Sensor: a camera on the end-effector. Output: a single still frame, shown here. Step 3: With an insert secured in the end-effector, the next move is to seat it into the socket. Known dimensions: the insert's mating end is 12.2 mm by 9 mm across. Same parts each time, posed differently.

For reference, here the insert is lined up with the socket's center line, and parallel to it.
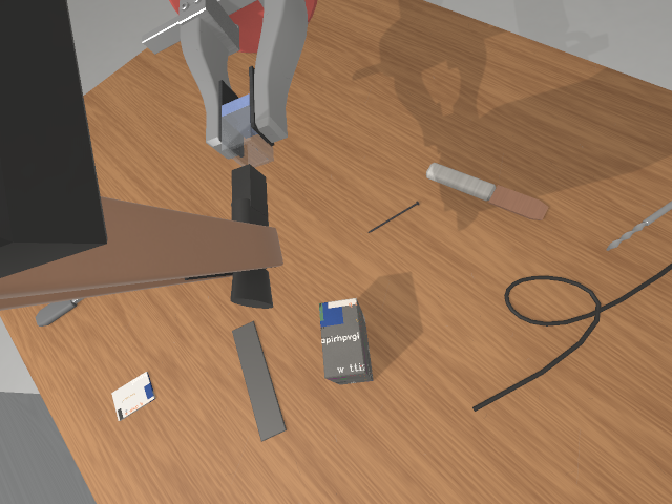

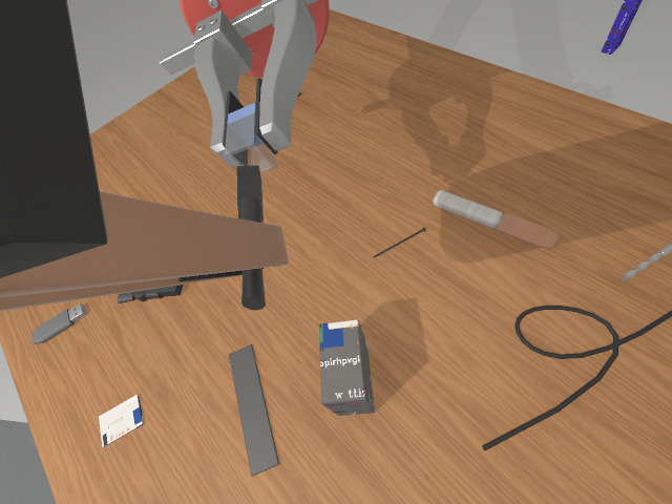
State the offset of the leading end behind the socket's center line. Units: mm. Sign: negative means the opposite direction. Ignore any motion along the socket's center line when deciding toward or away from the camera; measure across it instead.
0.0

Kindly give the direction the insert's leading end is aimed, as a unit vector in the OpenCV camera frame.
[-0.11, -0.94, 0.33]

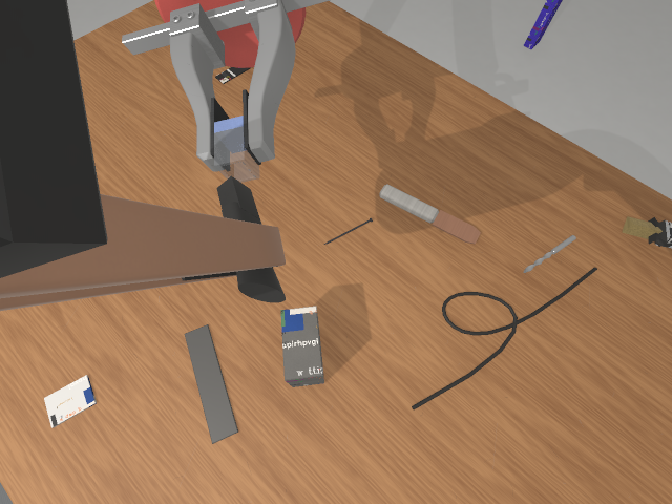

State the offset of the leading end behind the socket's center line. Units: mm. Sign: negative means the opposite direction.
-3.8

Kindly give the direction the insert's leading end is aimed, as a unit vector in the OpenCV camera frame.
[-0.35, -0.77, 0.53]
